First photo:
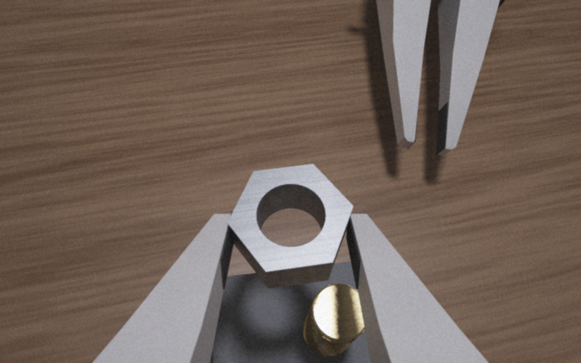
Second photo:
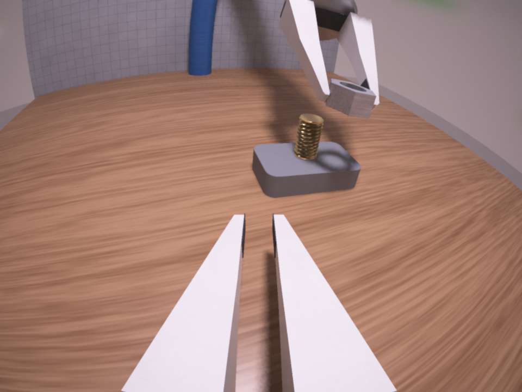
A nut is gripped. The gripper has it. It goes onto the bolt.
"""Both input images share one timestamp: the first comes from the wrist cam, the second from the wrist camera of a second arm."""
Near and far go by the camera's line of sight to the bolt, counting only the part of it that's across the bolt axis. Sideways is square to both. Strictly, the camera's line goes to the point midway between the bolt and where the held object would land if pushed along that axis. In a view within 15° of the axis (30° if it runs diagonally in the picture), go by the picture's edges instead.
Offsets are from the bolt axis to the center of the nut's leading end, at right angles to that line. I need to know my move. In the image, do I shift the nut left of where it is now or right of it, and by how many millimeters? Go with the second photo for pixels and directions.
Left of it, 29.4 mm
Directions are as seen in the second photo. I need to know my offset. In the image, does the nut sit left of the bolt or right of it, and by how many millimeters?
Right of it, 29.4 mm
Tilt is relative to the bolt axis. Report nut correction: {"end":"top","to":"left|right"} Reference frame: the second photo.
{"end":"top","to":"left"}
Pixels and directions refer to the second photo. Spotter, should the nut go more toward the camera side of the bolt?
No
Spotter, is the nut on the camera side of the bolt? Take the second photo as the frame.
Yes
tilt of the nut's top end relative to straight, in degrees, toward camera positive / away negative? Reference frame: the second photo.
-2°
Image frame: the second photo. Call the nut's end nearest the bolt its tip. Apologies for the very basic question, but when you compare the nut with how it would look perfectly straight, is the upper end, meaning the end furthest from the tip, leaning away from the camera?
Yes
